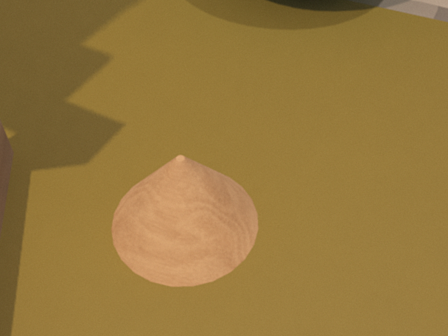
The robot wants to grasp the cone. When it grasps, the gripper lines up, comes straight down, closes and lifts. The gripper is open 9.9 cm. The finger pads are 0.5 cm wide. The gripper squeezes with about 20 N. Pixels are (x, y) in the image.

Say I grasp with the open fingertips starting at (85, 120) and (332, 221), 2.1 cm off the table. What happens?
It slips out as the fingers close.
